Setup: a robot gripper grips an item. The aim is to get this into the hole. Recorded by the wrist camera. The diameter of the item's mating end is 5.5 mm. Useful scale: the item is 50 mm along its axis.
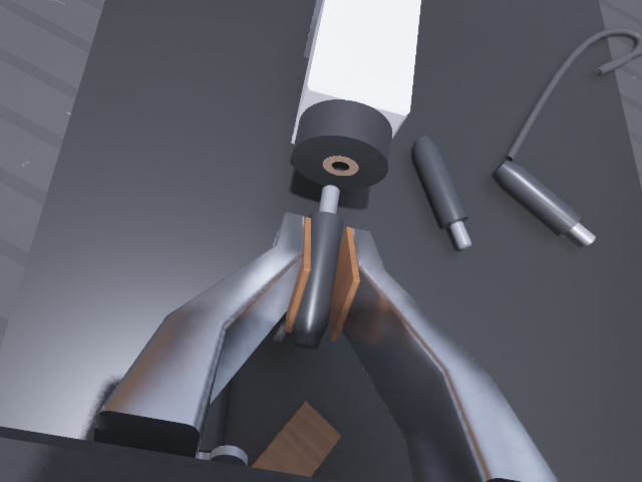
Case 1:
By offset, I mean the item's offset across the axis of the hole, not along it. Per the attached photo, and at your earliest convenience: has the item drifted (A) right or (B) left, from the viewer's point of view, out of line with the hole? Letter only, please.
B
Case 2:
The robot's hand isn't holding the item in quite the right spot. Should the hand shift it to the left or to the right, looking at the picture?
It should shift it to the right.
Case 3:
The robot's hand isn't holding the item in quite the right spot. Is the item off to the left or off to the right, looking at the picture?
It's off to the left.
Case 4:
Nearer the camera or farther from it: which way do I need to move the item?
Farther from it.
